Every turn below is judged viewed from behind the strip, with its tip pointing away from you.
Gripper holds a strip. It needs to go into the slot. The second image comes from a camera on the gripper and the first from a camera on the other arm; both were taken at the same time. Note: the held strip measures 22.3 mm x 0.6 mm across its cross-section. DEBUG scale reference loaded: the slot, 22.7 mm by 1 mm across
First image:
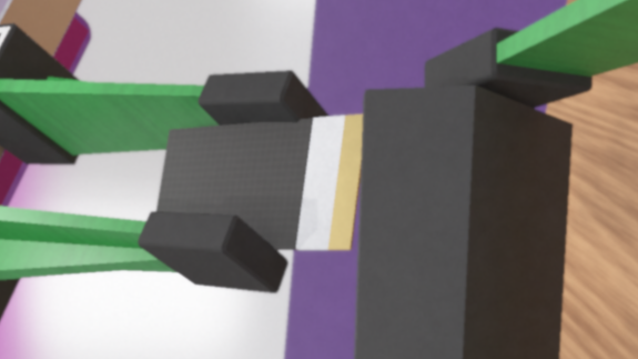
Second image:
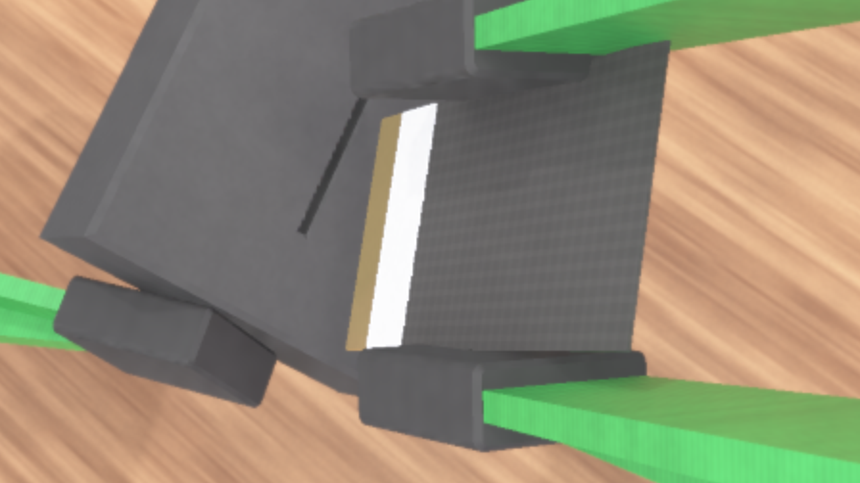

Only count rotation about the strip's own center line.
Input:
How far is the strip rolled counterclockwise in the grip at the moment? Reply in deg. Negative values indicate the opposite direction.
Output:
-14

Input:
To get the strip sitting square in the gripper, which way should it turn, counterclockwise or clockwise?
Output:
Counterclockwise
